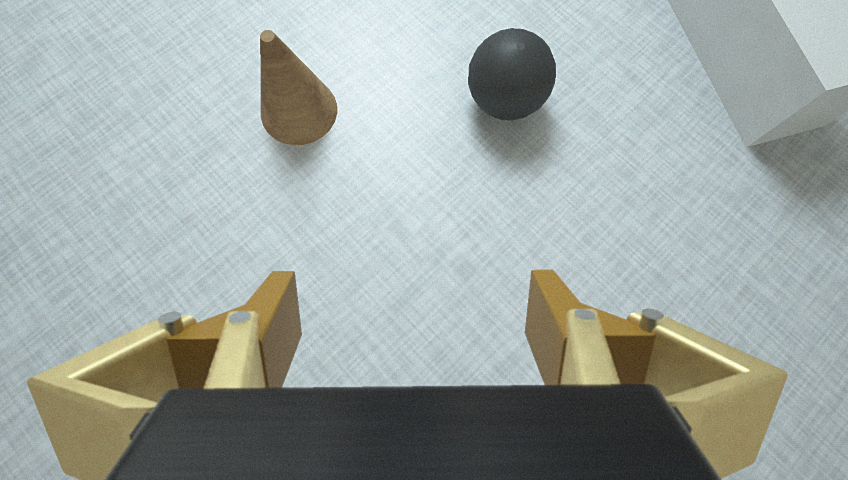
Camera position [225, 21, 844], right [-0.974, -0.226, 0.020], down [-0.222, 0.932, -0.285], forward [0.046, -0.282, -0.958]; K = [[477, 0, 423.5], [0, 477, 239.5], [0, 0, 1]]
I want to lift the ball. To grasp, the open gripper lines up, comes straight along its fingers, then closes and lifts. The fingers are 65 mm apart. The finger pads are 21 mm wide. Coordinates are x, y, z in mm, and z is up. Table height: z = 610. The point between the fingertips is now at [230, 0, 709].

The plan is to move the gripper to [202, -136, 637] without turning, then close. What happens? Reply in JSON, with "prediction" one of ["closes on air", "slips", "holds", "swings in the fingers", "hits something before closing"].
{"prediction": "holds"}

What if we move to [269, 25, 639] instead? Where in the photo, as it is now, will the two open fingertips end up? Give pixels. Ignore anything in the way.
[228, 369] and [386, 368]

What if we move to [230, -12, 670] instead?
[332, 290] and [509, 289]
